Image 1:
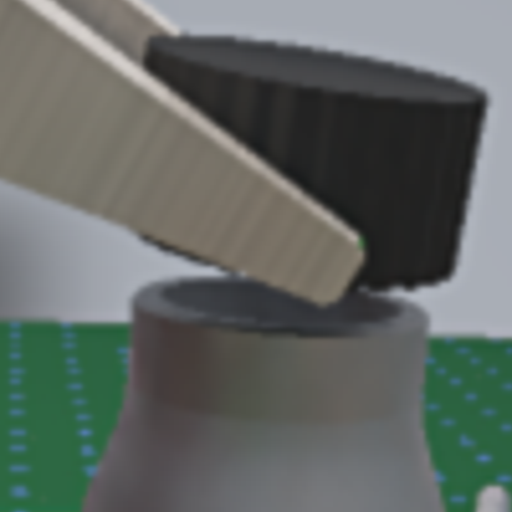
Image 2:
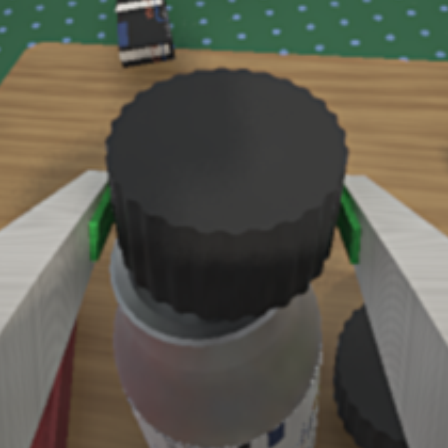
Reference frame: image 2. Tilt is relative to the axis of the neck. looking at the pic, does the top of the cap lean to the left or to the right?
right

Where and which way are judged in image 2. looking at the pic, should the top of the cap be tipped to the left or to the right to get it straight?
left

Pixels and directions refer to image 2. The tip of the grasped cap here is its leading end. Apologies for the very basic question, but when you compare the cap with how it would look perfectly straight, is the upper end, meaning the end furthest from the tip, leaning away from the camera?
Yes

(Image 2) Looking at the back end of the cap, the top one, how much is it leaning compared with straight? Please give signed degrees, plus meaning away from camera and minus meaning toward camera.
+4°

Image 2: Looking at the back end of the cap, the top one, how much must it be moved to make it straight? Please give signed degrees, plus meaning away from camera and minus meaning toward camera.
-4°

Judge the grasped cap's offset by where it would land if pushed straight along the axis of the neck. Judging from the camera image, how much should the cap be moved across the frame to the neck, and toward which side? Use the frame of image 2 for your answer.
6.8 mm toward the left
